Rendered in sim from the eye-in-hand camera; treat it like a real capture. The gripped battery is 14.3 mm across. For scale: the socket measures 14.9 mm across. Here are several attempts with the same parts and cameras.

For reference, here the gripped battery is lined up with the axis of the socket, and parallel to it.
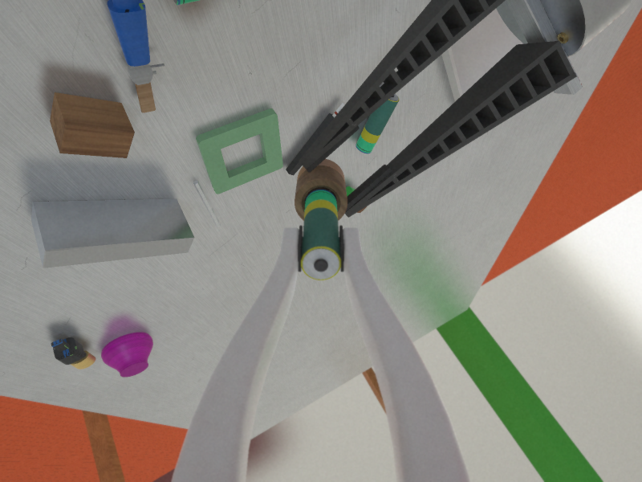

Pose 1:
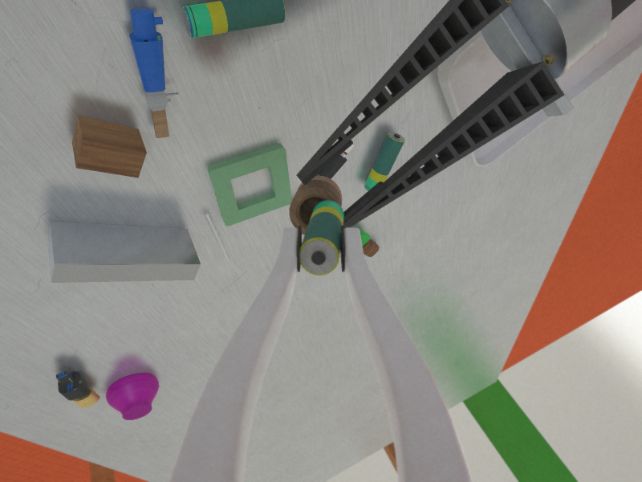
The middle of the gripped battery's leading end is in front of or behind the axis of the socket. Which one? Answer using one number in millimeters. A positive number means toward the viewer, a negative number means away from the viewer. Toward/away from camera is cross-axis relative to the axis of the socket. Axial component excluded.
+1.3
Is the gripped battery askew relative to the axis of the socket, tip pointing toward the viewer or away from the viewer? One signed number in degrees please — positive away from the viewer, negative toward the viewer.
0
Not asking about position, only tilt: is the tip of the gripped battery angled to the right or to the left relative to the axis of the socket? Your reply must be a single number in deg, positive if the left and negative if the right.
-1

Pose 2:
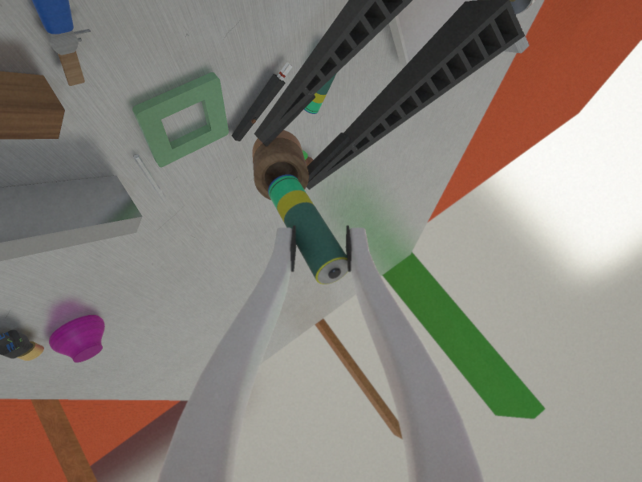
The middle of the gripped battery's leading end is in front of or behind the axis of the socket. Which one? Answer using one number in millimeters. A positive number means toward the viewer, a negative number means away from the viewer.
-1.9
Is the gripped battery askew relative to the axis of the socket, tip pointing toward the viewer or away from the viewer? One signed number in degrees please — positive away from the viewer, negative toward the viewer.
-14
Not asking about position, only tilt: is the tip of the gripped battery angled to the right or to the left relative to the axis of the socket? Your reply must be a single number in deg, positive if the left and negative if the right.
+15

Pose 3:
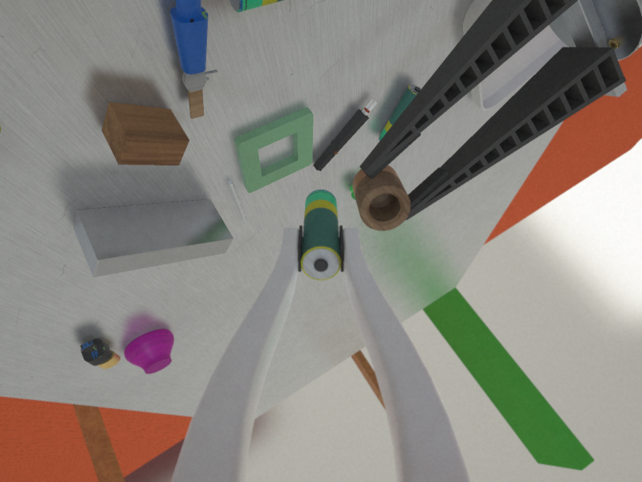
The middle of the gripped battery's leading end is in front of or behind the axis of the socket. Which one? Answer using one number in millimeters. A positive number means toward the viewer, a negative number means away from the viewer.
+12.5
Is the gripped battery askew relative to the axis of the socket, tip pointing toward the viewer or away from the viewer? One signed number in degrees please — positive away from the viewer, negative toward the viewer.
+4
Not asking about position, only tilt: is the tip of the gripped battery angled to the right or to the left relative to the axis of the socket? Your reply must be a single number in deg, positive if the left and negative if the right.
-3

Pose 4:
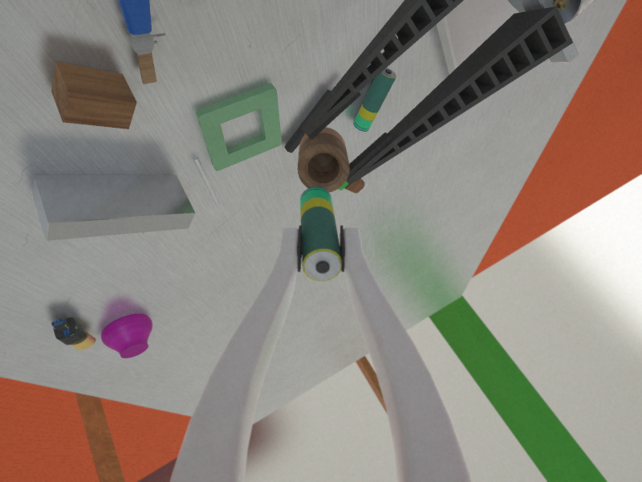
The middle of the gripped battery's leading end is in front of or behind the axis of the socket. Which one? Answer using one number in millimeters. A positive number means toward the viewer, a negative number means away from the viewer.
-10.3
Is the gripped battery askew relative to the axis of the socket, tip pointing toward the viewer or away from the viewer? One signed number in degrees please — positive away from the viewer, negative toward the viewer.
-2
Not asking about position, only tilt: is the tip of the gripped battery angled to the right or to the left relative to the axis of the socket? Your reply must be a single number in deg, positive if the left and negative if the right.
+2

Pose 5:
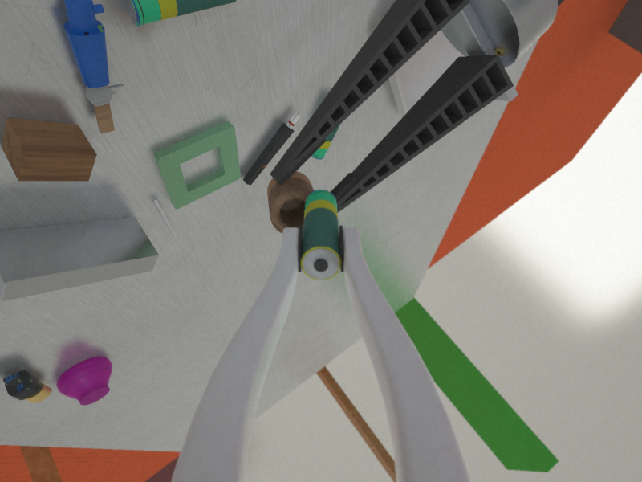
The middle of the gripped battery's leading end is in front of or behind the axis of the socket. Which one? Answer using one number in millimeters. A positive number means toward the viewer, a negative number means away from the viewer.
+5.1
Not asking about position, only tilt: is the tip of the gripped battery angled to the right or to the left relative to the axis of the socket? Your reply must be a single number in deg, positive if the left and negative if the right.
-9

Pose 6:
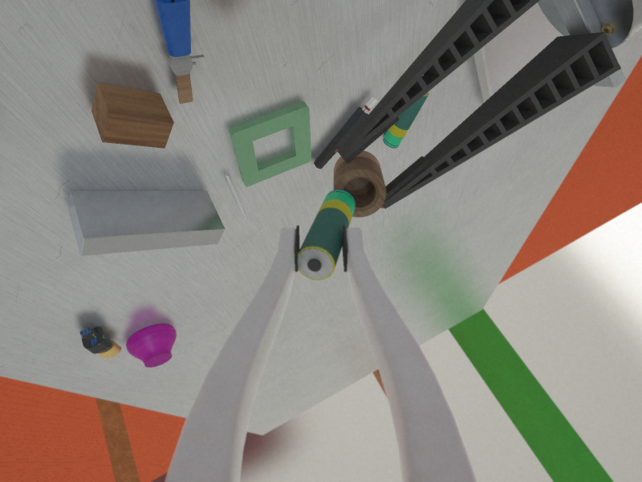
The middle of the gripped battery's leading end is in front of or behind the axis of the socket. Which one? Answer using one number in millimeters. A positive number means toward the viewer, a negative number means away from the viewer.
-2.0
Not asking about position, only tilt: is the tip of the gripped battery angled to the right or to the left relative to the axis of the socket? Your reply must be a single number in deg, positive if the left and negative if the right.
-11

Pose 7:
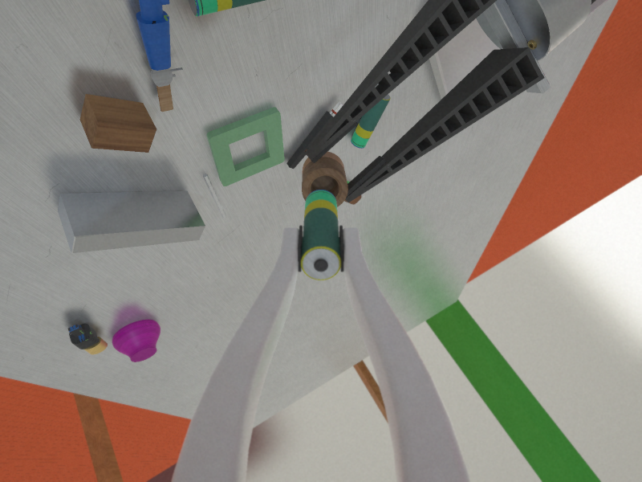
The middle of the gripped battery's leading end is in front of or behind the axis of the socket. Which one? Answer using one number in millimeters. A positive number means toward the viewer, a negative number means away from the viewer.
+6.3
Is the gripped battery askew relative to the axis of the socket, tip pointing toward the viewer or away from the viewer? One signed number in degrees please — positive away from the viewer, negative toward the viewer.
0
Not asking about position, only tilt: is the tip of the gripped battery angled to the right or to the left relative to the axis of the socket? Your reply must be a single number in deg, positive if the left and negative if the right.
-1
